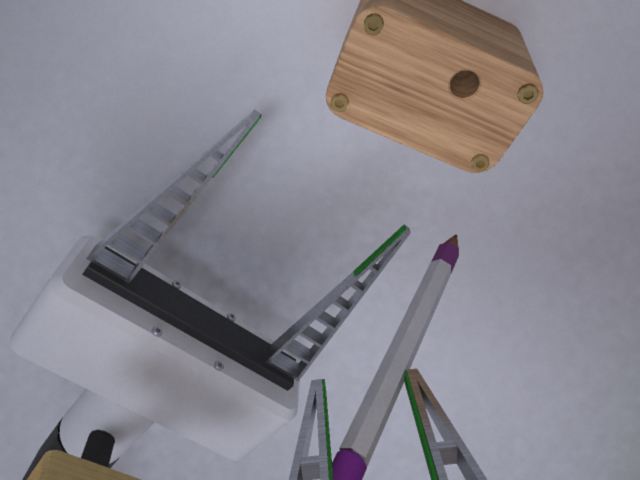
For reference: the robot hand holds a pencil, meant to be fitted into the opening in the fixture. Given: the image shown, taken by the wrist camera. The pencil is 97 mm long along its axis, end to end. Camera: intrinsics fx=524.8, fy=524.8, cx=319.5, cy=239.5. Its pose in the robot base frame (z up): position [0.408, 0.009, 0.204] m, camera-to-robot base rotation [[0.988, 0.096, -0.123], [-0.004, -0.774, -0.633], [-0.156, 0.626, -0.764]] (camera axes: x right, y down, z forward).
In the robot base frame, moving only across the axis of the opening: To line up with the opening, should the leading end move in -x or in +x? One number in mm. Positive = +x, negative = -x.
-4

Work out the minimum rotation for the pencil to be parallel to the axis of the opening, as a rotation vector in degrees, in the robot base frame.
[0, 17, 0]

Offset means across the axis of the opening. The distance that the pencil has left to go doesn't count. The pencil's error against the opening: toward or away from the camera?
Away

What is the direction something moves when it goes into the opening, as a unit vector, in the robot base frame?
[0.00, 0.00, -1.00]

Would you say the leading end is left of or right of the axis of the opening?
left

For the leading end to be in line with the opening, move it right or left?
right

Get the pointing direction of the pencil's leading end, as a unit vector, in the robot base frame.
[0.30, 0.00, -0.96]

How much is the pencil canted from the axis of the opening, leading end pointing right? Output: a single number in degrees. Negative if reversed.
16.7

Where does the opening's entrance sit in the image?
x=464, y=85

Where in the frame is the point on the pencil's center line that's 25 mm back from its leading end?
x=434, y=281

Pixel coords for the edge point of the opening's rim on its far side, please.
x=465, y=98

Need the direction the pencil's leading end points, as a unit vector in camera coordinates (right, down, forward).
[0.44, -0.57, 0.69]

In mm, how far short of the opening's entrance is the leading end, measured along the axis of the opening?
14 mm

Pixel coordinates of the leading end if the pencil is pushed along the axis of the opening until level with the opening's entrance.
x=454, y=211

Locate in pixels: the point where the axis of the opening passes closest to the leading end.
x=467, y=104

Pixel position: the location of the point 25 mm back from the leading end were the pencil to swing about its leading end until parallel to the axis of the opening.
x=459, y=286
